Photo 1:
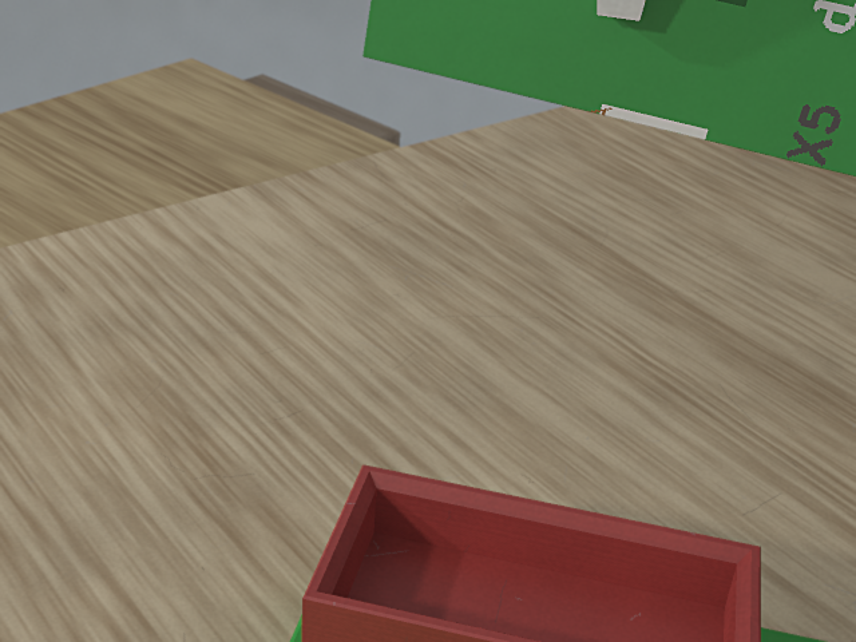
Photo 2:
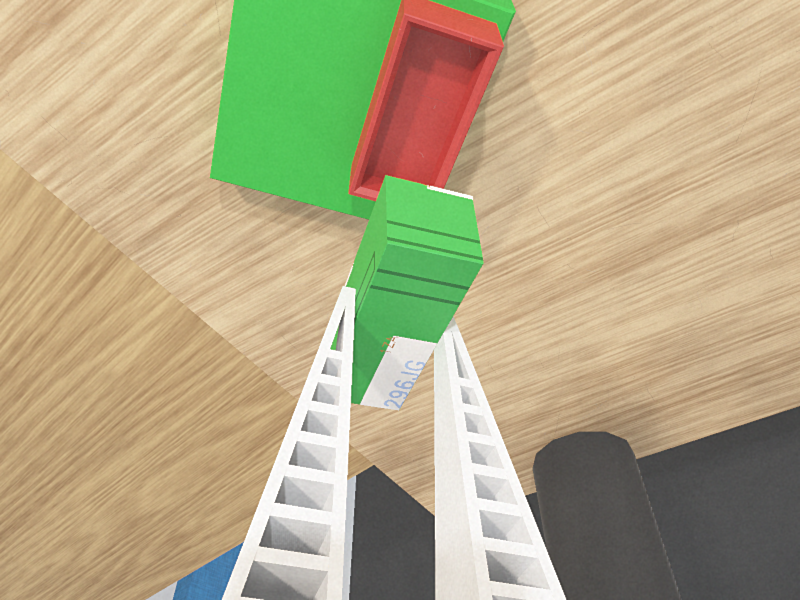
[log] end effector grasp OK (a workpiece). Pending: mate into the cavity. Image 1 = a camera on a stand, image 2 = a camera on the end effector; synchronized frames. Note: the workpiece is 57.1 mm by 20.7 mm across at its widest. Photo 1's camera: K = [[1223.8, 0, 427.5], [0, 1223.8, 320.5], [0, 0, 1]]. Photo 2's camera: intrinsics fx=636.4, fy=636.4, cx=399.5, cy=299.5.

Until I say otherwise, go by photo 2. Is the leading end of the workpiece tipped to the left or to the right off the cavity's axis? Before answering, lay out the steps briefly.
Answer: Leading end at [391, 271]
20 mm back along its center line: [393, 332]
If it were straight, that would be at [391, 326]
The difference has a component of 2.5 px to the right
At about 4.28 px/mm, that's 2.5 / 4.28 = 0.6 mm
Its rear end leans asin(0.6 / 20) = 2° that way, so its leading end points to the left
So: Left
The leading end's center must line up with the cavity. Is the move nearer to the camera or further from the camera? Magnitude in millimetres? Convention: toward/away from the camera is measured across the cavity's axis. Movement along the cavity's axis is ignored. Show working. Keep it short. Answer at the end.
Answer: Photo 2: leading end at [391, 271], cavity at [419, 126]
Photo 1: leading end at [612, 89], cavity at [542, 569]
Let g be the gap along the axis, d the offset away from photo 2's camera, and s the offset to the right in photo 2
s ≈ -9.1 mm
In photo 2 it looks 35.3 mm out along the axis: 0.45 g + 0.89 d + 0.04 s = 35.3
In photo 1 it looks 57.3 mm out along the axis: 0.73 g + 0.2 d + 0.65 s = 57.3
Solving: g = 87.8 mm, d = -4.3 mm
So: Further, 4.3 mm
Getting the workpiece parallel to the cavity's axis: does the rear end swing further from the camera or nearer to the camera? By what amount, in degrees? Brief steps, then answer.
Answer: Leading end at [391, 271]
20 mm back along its center line: [393, 332]
If it were straight, that would be at [391, 326]
The difference has a component of 6.3 px further from the camera
At about 3.07 px/mm, that's 6.3 / 3.07 = 2.1 mm
Its rear end leans asin(2.1 / 20) = 6° that way, so its leading end points nearer to the camera
So: Nearer, 6°
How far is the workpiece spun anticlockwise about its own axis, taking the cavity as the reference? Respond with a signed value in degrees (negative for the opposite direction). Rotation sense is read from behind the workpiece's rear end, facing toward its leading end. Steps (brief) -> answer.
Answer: Across its leading end, its midline runs from [352, 263] to [430, 279]
Matched to the cavity, that would run from [352, 263] to [430, 279]
So it's rolled about 0°
So: 0
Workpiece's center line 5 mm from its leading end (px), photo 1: [622, 49]
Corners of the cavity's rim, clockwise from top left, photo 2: [411, 28], [489, 54], [426, 207], [359, 189]
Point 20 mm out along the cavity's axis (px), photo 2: [421, 154]
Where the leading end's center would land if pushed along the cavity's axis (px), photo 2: [394, 117]
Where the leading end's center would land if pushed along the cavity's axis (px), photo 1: [528, 611]
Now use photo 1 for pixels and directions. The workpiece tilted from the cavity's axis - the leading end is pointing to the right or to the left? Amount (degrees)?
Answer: Left, 5°
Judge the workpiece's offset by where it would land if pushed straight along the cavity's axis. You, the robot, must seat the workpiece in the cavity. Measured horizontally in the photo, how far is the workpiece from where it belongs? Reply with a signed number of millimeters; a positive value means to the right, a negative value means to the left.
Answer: -1.1 mm
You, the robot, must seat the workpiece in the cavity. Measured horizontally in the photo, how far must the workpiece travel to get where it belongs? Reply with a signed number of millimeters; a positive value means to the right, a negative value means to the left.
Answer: +1.1 mm
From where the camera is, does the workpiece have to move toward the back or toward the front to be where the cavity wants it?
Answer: back
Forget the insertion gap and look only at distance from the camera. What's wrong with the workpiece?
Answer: Too close to the camera.
